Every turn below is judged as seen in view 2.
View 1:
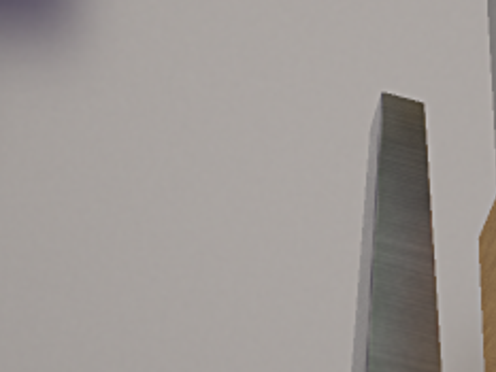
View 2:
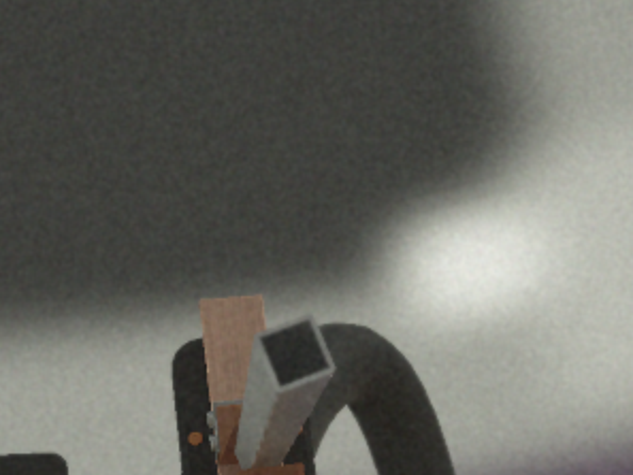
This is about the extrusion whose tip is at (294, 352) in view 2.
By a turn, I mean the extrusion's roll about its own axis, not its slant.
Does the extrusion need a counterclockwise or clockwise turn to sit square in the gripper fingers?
clockwise
